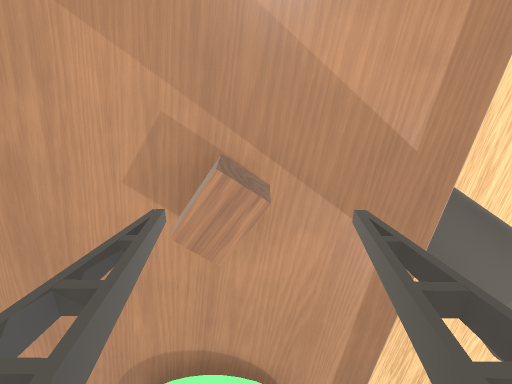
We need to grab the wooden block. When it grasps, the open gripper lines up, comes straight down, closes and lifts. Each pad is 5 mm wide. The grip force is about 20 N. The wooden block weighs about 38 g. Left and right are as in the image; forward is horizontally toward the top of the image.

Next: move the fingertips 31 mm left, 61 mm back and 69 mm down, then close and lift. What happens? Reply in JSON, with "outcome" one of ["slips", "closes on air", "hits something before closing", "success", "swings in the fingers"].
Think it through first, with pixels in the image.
Open fingertips: (158, 245) and (266, 246)
Their height above the table: 20 mm
Way in: clear.
The fingers overlap it by 9 mm from their tips.
They meet a corner or a slope.
That's too steep for friction to hold.
Answer: {"outcome": "slips"}

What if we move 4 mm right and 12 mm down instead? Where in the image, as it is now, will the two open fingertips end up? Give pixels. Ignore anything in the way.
(182, 201) and (354, 201)

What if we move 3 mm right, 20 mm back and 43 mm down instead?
(197, 208) and (332, 209)

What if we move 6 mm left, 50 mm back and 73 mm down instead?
(196, 228) and (305, 228)

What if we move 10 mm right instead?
(190, 214) and (378, 215)
